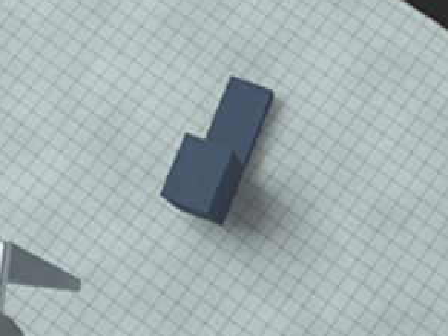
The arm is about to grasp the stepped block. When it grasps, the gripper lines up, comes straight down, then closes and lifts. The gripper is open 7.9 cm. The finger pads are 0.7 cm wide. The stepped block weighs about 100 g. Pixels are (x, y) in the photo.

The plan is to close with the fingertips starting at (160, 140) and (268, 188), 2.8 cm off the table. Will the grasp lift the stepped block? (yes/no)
yes
